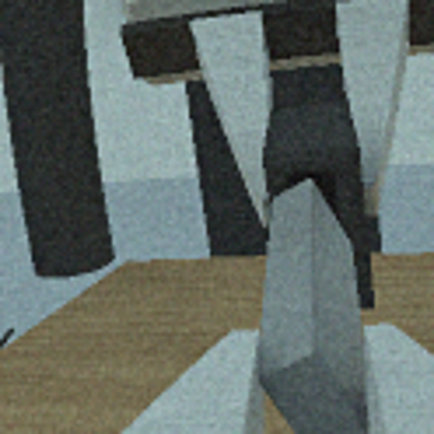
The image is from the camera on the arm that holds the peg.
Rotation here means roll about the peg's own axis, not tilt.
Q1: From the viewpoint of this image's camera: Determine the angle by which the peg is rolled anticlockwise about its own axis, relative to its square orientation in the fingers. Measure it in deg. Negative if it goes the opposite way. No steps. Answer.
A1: +28
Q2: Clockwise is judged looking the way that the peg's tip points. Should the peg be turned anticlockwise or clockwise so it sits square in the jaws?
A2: clockwise
